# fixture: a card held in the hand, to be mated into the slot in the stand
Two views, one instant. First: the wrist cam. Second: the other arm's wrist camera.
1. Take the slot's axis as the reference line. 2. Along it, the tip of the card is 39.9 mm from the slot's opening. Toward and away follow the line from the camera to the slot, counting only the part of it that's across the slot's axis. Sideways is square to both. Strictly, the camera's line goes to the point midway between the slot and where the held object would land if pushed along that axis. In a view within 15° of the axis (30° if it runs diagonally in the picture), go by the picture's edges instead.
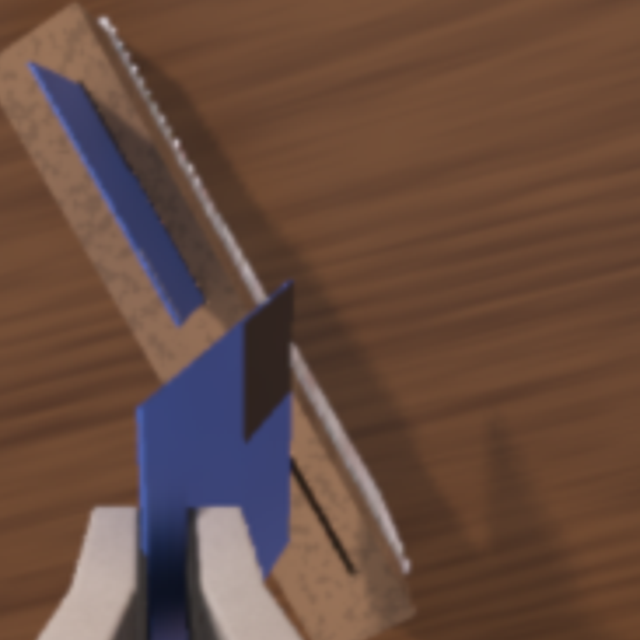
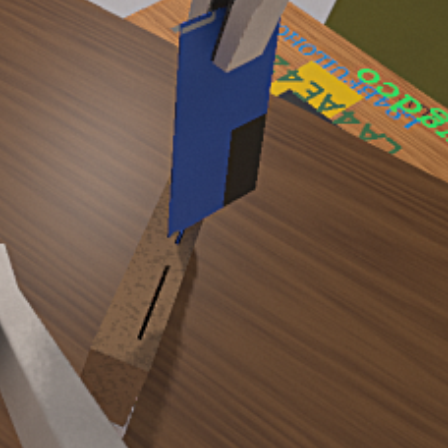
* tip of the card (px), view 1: x=289, y=416
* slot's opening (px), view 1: x=299, y=478
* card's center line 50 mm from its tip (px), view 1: x=218, y=503
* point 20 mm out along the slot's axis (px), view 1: x=299, y=497
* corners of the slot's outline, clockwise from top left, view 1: x=240, y=380, x=247, y=376, x=356, y=571, x=349, y=575
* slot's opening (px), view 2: x=154, y=299
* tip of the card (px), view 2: x=212, y=212
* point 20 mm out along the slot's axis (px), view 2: x=168, y=266
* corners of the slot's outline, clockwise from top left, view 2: x=166, y=265, x=170, y=266, x=141, y=338, x=137, y=337
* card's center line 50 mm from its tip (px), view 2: x=224, y=100
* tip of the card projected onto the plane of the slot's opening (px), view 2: x=182, y=280
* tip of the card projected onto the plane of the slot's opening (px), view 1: x=291, y=386
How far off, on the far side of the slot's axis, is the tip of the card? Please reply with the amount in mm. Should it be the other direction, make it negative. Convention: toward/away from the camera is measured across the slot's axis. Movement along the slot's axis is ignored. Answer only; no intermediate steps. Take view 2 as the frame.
20.1
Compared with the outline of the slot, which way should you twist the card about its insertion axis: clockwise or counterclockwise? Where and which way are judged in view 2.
Twist it counterclockwise.
